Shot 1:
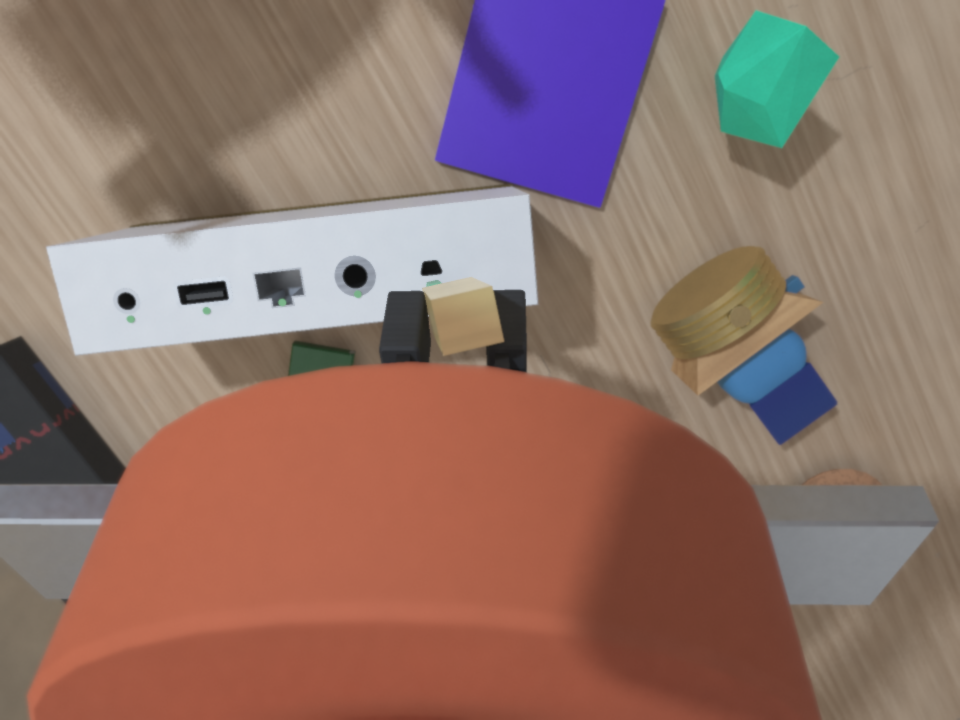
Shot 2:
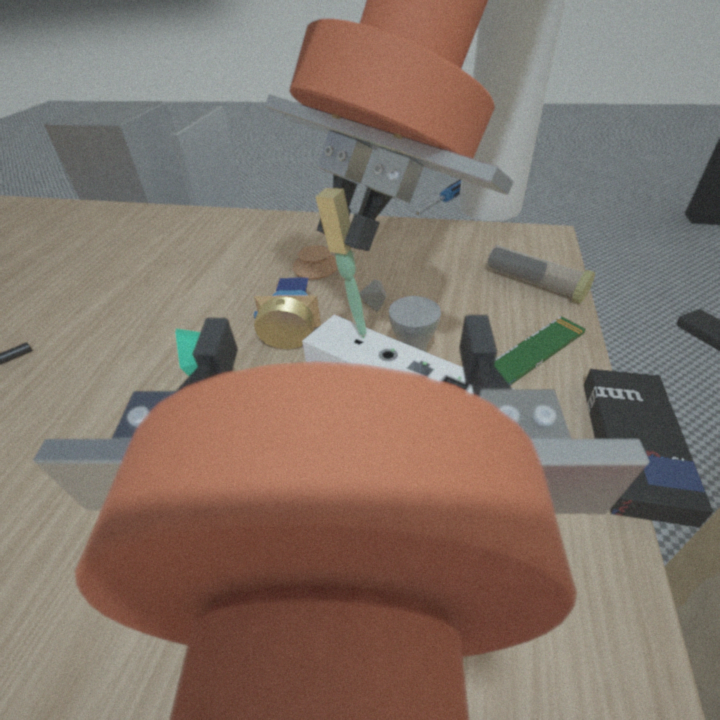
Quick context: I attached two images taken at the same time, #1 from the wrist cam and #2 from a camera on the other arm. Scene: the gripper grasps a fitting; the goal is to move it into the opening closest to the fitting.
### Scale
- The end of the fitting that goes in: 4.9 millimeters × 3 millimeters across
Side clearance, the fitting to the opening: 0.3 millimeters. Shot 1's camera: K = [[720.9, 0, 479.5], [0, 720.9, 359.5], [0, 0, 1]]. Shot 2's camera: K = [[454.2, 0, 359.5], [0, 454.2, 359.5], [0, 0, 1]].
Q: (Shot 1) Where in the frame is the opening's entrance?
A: (430, 267)
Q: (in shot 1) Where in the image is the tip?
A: (433, 286)
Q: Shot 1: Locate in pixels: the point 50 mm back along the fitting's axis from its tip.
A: (449, 302)
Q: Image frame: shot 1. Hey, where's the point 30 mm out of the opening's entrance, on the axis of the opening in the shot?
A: (428, 288)
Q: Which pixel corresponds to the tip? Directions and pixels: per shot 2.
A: (362, 333)
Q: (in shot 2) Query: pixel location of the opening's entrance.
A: (358, 341)
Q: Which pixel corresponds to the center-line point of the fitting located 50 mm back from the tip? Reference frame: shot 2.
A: (344, 256)
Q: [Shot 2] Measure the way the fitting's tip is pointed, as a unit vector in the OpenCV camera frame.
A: [0.18, 0.71, 0.68]
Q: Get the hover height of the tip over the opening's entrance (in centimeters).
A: 0.3 cm
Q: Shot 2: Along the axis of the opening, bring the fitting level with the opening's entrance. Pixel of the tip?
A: (362, 337)
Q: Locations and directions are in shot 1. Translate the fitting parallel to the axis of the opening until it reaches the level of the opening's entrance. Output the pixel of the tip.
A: (433, 284)
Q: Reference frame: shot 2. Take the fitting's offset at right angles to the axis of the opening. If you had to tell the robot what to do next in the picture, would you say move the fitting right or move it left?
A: I'd say move it left.
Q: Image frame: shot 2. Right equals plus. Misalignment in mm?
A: 3 mm
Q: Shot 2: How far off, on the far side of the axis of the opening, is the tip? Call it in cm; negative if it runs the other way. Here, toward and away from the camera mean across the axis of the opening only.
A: 0.4
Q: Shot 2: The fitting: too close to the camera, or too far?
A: Too far
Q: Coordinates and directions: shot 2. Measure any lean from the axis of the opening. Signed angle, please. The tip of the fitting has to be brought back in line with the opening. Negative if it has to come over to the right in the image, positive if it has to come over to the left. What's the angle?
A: 8°
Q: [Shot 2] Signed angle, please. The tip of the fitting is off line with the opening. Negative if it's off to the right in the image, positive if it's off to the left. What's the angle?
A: -8°
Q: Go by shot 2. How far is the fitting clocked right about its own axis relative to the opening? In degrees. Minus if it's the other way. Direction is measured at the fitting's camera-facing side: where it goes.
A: 6
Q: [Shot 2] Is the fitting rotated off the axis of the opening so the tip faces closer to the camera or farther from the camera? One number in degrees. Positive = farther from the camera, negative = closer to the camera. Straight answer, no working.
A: 1
